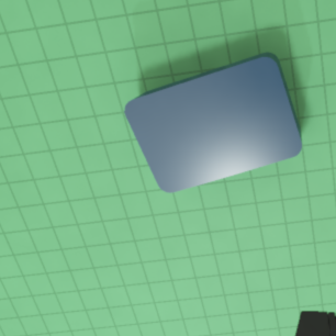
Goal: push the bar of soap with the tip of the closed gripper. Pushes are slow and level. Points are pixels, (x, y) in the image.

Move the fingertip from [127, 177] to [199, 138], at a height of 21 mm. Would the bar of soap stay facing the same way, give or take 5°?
Yes
